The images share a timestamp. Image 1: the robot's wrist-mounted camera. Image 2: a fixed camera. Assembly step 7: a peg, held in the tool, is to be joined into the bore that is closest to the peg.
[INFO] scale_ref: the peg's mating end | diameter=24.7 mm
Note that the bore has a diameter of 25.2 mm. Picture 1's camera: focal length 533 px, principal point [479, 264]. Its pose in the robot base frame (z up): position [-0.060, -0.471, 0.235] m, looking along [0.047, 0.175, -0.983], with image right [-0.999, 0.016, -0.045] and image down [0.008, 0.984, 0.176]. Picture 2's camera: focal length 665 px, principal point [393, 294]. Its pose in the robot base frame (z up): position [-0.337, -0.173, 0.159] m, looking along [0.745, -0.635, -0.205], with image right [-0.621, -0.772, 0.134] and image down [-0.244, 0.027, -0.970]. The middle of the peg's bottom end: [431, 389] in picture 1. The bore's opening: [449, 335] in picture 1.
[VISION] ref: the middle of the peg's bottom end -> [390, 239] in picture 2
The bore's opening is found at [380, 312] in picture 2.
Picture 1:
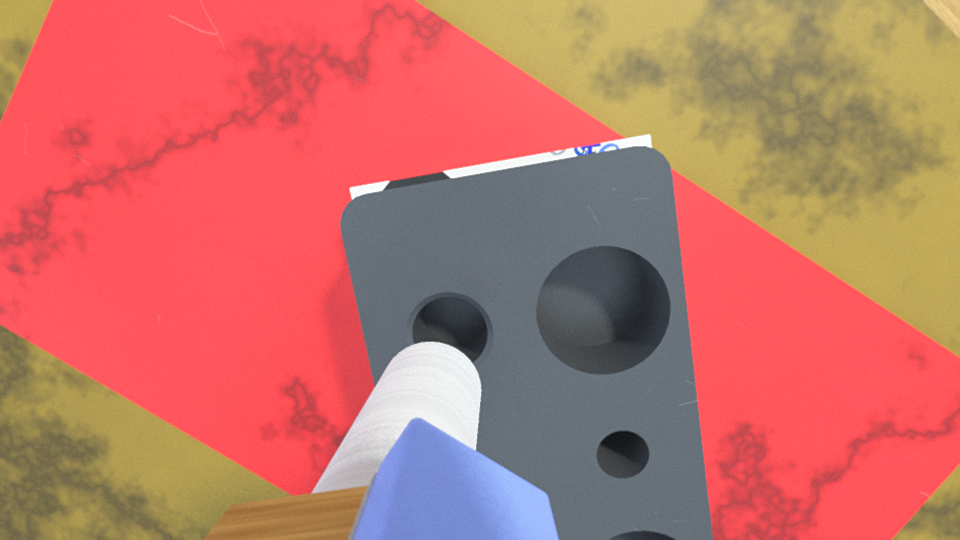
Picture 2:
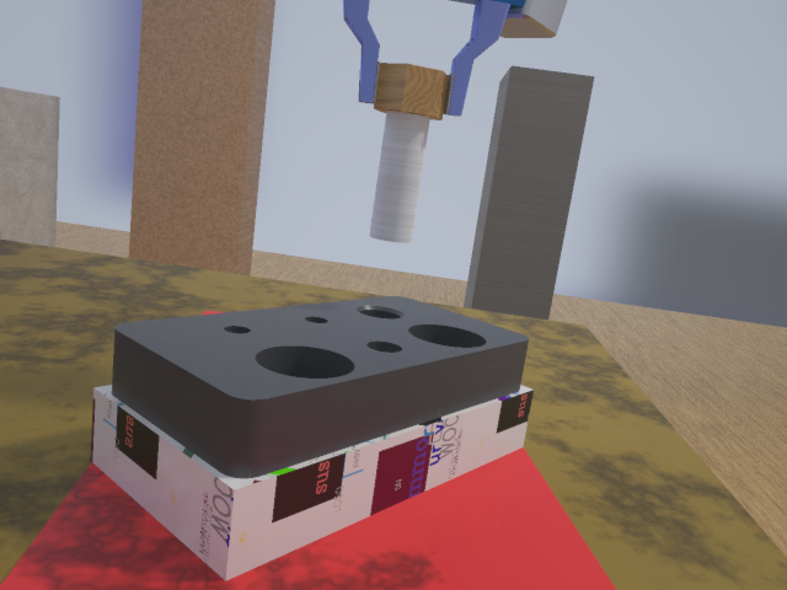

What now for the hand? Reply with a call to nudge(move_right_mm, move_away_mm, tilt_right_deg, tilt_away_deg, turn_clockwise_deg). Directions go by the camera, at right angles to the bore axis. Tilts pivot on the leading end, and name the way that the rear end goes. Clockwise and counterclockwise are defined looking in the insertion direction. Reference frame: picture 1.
nudge(0.0, 0.0, 0, 1, 0)
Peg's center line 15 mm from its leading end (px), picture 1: [422, 416]
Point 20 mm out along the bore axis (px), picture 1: [442, 356]
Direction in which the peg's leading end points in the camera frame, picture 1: [0.04, -0.17, 0.99]
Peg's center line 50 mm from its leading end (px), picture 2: [403, 151]
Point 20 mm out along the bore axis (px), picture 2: [384, 279]
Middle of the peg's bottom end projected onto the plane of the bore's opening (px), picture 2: [380, 312]
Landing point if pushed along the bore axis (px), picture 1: [449, 335]

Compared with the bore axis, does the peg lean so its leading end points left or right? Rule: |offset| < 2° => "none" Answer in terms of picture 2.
none
